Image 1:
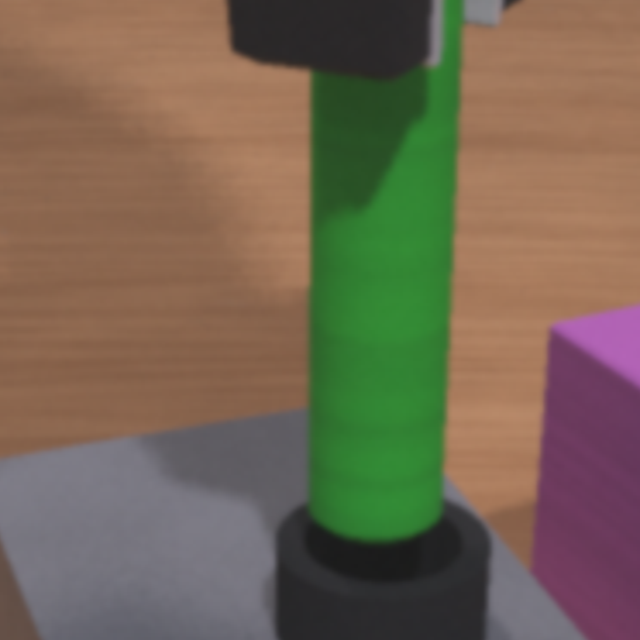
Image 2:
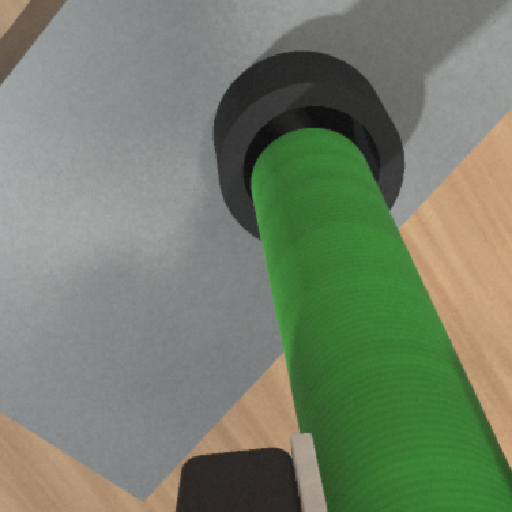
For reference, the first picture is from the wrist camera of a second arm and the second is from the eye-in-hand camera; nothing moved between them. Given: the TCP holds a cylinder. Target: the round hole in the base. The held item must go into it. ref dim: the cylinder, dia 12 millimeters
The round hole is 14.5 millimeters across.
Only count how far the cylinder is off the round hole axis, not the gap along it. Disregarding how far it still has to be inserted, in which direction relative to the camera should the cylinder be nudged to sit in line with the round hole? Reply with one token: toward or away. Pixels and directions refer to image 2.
away
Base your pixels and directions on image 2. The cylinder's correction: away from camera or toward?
Away from the camera.
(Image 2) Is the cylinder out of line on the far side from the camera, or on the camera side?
On the camera side, 1 mm.
